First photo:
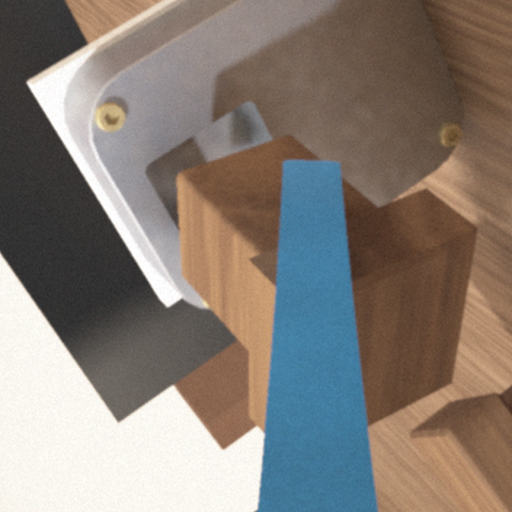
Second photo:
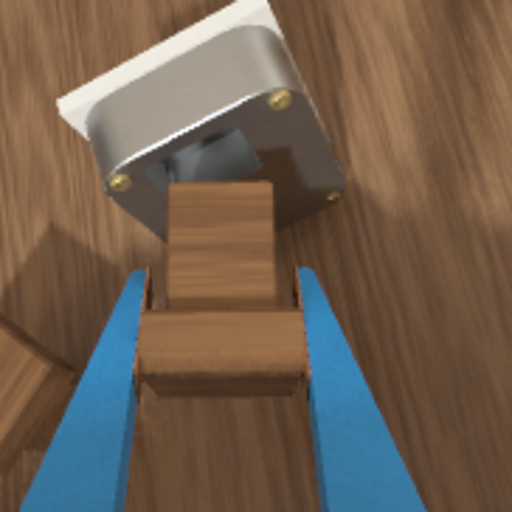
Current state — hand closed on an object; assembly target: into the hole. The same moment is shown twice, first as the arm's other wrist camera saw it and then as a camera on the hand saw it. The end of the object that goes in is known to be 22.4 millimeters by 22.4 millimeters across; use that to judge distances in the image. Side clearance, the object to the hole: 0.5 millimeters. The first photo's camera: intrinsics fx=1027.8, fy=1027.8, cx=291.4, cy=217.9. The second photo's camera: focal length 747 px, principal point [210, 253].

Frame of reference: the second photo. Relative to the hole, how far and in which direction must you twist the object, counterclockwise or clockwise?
Twist it 18.1° counterclockwise.
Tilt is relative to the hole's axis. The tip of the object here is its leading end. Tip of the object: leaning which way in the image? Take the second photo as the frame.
Right
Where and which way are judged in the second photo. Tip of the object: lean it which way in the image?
Left
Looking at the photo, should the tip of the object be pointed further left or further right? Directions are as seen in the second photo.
It should be pointed further left.
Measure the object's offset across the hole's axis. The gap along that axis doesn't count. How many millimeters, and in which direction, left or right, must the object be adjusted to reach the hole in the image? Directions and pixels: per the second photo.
1 mm, left
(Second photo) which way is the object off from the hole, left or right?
right
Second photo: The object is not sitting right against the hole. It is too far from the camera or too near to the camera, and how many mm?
Too near to the camera, by 3 mm.
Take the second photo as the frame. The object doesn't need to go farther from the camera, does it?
Yes, it does.
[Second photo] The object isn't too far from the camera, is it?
No, it isn't.
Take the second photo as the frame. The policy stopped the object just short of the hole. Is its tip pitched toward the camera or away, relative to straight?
Its tip is pitched toward the camera.
